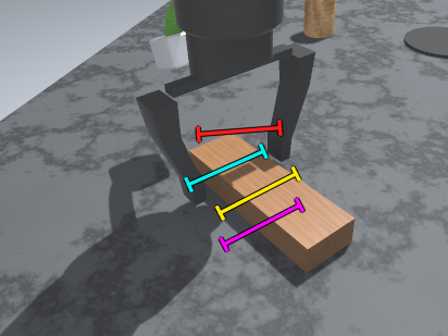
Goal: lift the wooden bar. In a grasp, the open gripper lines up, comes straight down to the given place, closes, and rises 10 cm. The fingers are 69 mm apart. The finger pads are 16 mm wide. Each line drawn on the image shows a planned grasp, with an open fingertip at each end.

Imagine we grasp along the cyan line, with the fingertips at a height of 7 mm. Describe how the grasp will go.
It's held firmly, and lifts cleanly.
